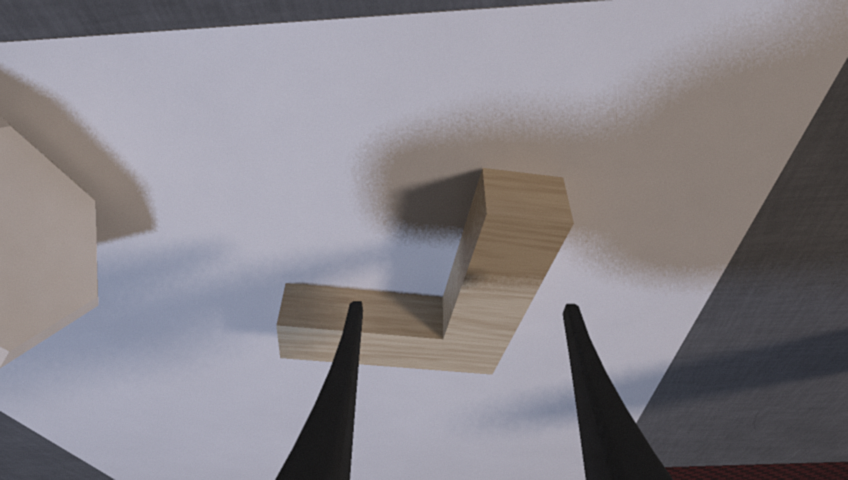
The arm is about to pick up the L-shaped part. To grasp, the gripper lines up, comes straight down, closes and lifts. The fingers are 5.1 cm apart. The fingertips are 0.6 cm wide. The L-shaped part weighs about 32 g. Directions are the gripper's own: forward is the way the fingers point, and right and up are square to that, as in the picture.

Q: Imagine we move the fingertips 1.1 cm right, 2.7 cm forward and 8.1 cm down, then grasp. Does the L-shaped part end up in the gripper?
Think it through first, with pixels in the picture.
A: Open fingertips: (410, 360) and (538, 362)
Their height above the table: 0.6 cm
Way in: clear.
Between the pads: nothing. They close 0.7 cm to the side of it.
Answer: No.

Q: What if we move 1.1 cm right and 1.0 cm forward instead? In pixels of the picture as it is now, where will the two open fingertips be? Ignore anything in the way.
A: (408, 275) and (601, 278)

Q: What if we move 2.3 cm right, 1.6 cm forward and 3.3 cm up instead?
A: (457, 165) and (682, 168)

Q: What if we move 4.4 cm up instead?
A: (344, 177) and (611, 180)

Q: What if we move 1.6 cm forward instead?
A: (367, 257) and (554, 259)

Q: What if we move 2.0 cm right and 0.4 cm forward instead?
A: (442, 294) and (640, 296)

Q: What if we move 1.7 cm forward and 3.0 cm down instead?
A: (374, 312) and (536, 314)

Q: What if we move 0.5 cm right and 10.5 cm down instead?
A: (395, 450) and (522, 452)
